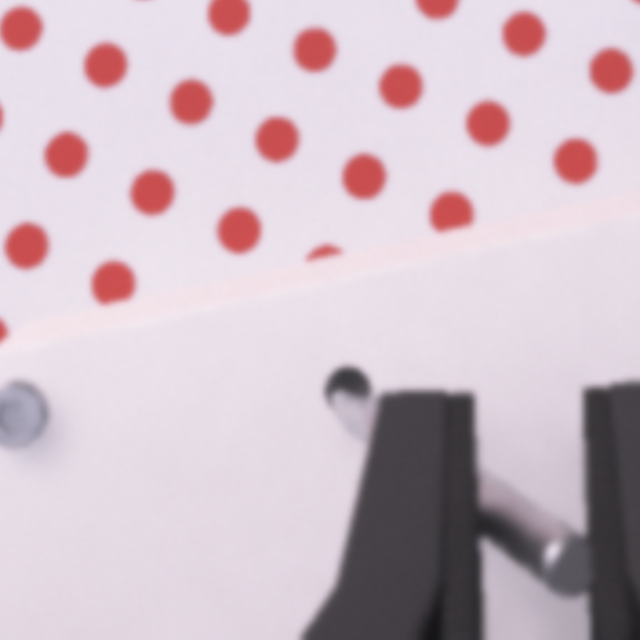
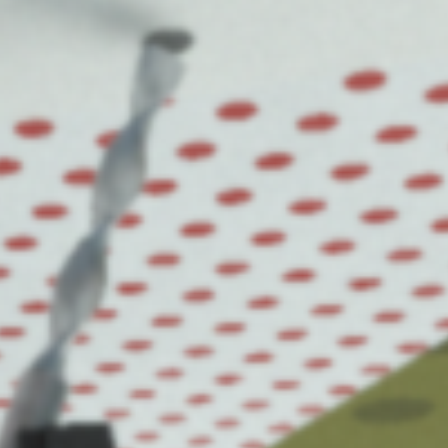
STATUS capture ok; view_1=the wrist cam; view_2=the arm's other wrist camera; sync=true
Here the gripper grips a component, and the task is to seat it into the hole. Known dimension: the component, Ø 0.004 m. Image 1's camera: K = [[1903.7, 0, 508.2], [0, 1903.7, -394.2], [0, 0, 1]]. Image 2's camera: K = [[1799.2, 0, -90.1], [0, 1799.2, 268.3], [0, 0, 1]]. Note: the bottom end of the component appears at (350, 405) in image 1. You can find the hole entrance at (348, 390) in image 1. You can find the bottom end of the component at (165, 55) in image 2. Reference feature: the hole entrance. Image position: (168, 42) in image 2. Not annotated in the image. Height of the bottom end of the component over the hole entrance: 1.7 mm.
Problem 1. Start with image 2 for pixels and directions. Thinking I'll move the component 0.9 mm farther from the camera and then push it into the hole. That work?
Not yet. Tilt the component's back end 22° right, pivoting on its leading end. Then make that move, and push it straight in.
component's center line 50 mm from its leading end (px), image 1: (563, 559)
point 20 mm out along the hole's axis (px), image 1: (323, 448)
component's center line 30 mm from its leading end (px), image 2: (41, 393)
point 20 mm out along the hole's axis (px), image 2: (187, 270)
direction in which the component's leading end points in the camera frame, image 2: [0.35, -0.88, 0.32]
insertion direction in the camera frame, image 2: [-0.02, -0.92, 0.39]
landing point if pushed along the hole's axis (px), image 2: (163, 37)
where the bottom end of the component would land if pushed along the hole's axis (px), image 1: (352, 400)
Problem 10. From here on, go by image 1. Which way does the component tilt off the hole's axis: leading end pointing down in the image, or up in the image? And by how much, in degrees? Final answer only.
down, 1°
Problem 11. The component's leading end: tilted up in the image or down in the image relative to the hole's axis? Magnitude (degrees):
down, 1°
